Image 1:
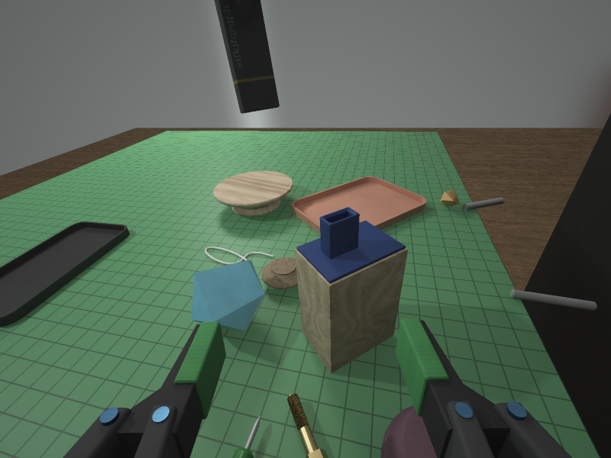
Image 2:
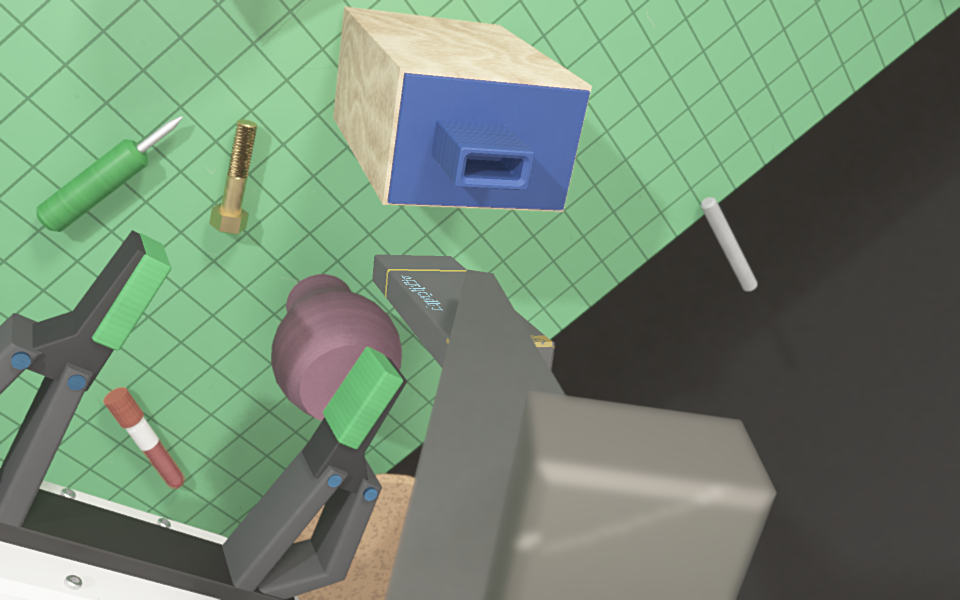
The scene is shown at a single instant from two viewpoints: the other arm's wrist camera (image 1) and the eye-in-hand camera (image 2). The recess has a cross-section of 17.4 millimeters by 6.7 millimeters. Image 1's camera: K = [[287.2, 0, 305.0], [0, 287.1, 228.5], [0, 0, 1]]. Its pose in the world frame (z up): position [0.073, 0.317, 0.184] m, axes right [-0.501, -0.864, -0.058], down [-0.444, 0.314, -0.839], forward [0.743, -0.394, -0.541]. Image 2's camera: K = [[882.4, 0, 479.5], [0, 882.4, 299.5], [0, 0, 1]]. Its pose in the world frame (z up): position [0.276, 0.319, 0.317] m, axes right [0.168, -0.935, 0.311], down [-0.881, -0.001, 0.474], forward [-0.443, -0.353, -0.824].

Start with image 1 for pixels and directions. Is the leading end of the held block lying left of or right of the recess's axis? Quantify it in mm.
left, 37.2 mm
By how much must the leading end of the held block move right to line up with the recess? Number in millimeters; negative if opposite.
37.2
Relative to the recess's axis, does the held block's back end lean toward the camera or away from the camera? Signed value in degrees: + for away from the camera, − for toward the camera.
9
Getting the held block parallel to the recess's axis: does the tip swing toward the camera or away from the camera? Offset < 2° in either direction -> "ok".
away
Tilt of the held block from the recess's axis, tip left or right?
right
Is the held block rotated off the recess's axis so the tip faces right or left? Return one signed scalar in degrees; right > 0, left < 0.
6
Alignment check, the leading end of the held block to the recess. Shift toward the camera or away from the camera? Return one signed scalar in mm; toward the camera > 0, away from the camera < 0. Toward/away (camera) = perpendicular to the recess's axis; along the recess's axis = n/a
-19.4
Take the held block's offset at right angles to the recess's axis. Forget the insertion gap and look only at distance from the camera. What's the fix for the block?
Move it away from the camera.
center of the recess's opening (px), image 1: (339,215)
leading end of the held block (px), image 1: (260,110)
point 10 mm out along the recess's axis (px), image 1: (339,200)
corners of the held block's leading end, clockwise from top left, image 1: (241,113), (245,113), (278,107), (274,108)
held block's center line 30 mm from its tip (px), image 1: (243,29)
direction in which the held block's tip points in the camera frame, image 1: [0.16, 0.91, 0.39]
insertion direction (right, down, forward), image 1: [0.06, 0.84, 0.54]
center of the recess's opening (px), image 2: (495,169)
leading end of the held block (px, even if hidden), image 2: (412,268)
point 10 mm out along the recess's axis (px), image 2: (507,182)
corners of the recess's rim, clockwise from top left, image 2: (468,156), (526,160), (521,182), (464,179)
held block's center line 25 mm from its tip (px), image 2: (448,305)
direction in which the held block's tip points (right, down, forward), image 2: [-0.33, -0.30, 0.90]
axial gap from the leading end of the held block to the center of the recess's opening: 66.6 mm
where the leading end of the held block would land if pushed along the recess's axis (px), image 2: (350,157)
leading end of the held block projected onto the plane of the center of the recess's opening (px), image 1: (277,236)
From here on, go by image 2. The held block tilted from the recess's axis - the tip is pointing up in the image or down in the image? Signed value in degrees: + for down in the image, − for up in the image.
11
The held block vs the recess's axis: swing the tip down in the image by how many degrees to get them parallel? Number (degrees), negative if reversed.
-11
